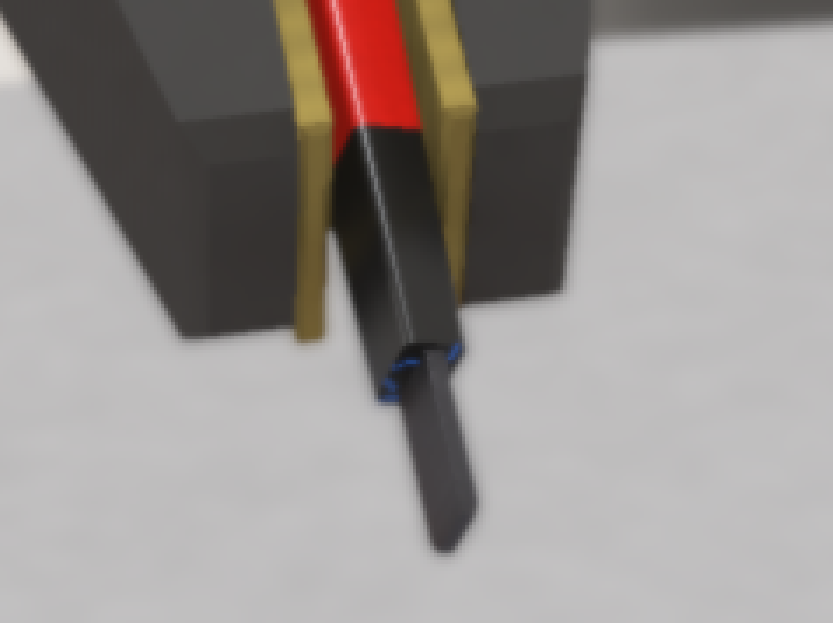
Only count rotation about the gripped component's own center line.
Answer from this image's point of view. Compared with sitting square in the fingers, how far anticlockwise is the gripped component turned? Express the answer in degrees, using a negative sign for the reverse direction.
-18

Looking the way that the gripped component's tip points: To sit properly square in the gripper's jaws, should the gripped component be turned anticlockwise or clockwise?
clockwise

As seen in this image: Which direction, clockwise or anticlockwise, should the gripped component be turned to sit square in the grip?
anticlockwise
